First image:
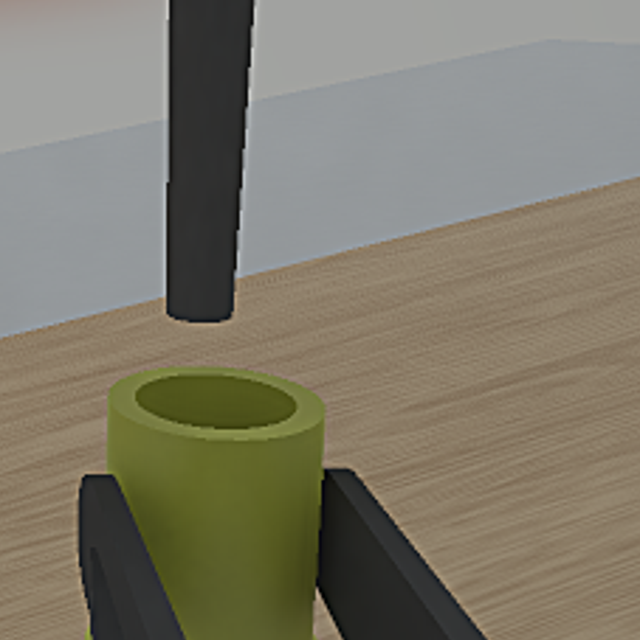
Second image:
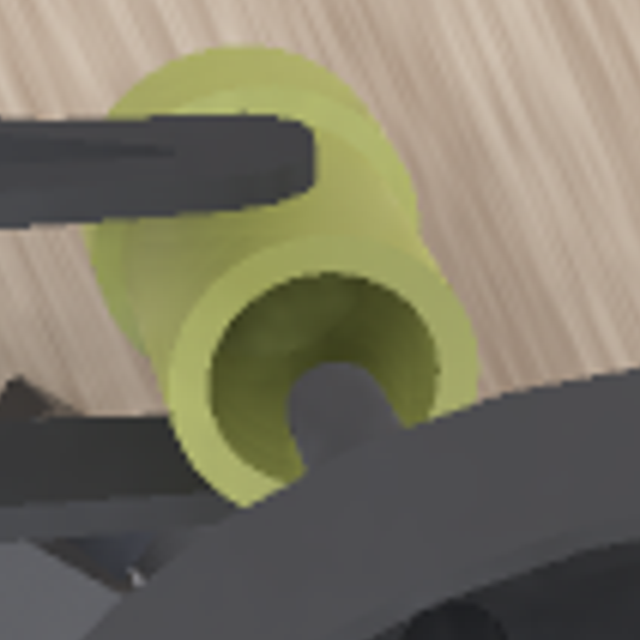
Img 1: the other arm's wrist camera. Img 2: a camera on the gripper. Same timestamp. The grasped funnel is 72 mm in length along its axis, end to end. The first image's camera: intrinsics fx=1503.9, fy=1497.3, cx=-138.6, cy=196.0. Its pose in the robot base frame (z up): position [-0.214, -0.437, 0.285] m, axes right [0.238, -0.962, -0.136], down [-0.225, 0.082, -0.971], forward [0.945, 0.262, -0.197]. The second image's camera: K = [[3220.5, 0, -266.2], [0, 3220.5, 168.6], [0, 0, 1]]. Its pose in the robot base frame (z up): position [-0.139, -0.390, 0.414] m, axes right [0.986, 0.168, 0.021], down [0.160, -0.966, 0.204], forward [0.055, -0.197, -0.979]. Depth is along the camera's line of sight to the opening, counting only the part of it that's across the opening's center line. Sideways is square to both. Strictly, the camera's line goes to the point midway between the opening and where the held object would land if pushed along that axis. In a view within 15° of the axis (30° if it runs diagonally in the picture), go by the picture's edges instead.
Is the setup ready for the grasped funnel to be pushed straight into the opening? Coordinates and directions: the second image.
Yes. It's lined up and straight, so guide it straight in.
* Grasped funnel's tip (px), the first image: (199, 313)
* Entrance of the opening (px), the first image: (215, 400)
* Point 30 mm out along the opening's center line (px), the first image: (230, 36)
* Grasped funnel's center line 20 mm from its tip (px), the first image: (208, 67)
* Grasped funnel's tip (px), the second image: (334, 407)
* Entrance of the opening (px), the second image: (323, 381)
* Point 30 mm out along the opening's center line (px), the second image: (441, 627)
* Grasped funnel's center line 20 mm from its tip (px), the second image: (414, 573)
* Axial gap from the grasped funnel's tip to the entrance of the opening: 8 mm
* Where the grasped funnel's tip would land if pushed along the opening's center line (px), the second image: (308, 352)
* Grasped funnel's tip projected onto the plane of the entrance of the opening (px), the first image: (195, 404)
